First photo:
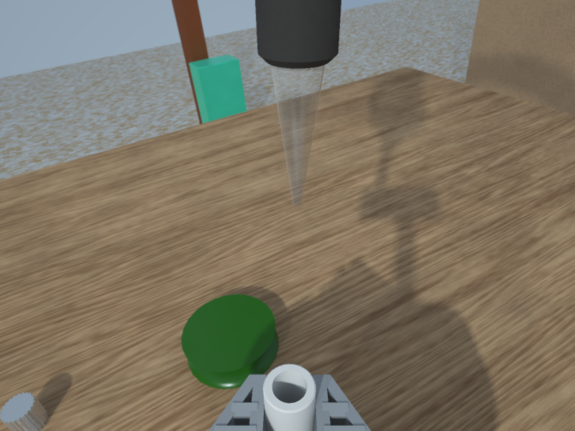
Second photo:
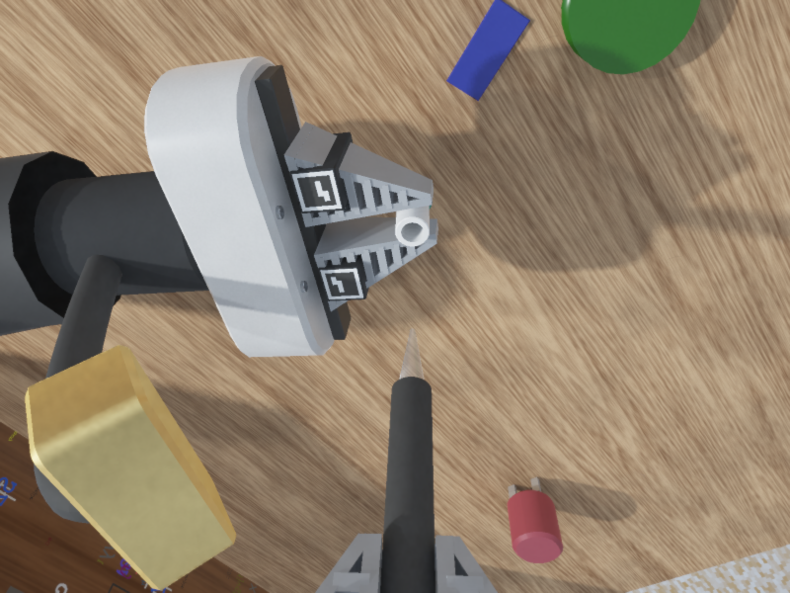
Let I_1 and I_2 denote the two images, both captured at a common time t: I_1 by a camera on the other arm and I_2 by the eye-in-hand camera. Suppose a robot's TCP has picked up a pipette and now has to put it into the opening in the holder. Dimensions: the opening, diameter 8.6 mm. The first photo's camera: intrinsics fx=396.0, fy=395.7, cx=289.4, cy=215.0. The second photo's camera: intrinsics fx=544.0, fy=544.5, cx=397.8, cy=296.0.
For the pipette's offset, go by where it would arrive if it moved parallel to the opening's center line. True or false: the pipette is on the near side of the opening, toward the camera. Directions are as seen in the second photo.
False
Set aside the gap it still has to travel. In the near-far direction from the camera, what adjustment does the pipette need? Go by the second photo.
Move it nearer the camera.
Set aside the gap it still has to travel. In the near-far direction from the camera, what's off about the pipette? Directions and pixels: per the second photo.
It's too far from the camera.
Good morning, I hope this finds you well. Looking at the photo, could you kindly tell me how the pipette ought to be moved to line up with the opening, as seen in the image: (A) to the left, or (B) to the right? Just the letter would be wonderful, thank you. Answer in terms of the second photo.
A
